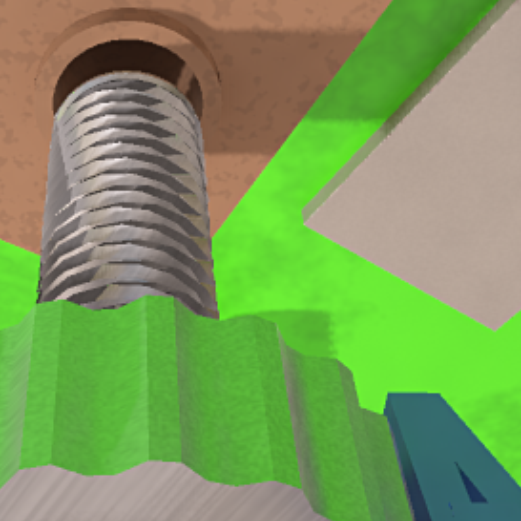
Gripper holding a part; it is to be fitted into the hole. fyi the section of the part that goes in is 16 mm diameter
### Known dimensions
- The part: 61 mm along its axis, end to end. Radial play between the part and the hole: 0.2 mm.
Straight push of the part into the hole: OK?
Yes. It's lined up and straight, so push it straight in.
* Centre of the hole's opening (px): (127, 106)
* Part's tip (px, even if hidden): (127, 132)
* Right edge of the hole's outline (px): (202, 106)
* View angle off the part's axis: 32.6°
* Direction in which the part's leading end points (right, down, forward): [0.00, -0.63, 0.78]
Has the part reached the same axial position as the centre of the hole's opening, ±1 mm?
No
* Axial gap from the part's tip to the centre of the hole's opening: 5.0 mm
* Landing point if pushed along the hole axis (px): (127, 107)
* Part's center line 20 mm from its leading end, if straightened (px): (127, 251)
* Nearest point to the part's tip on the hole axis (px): (127, 131)
